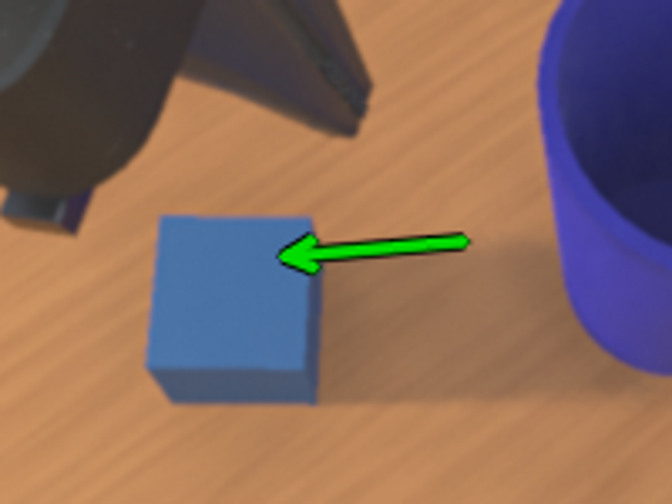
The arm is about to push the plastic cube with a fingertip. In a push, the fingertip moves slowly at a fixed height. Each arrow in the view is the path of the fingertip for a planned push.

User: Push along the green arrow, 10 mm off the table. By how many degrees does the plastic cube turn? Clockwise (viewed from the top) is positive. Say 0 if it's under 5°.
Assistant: -37
